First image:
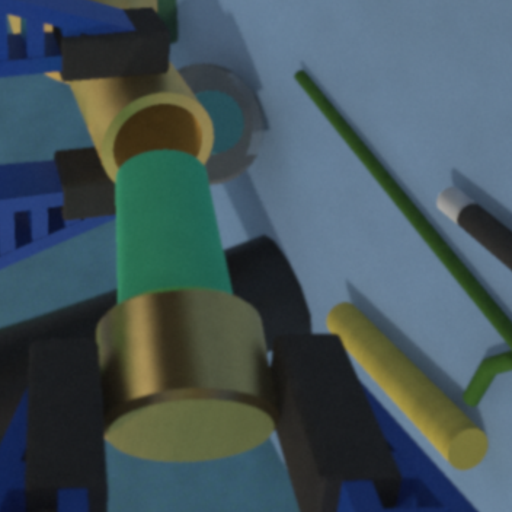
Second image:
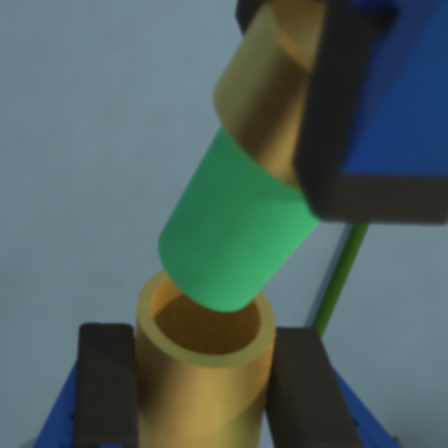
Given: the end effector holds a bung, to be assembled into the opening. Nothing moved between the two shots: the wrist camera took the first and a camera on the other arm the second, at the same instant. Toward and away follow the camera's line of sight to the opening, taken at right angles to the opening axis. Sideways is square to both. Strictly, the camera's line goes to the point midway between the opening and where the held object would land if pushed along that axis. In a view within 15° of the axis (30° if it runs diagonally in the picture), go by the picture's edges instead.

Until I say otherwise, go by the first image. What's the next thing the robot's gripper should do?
Swing the bung's back end 18° right and 14° closer to the camera, pivoting on its tip. Move the bung 2.4 mm right and 2.6 mm farther from the camera. Then push it straight in.
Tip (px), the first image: (161, 178)
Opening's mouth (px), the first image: (158, 144)
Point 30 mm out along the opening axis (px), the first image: (213, 245)
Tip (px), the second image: (206, 262)
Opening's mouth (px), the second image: (205, 310)
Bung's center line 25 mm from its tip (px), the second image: (288, 145)
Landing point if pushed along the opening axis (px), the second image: (200, 325)
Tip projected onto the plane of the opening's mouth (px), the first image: (141, 141)
